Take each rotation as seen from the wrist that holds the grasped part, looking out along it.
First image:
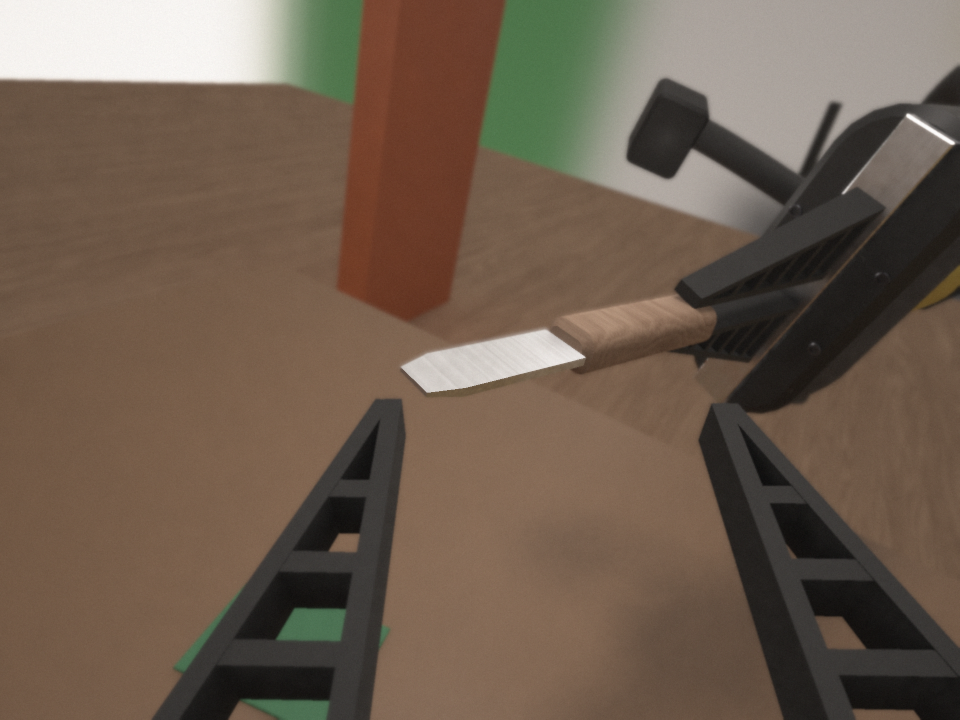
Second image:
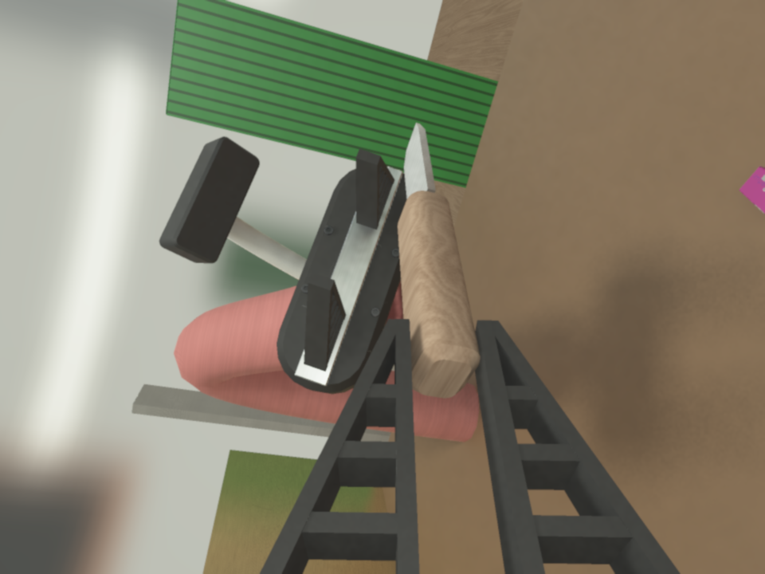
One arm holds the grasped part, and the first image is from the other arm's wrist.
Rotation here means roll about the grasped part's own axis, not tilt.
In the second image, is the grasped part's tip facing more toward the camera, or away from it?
Away
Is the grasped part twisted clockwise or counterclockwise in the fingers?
Clockwise
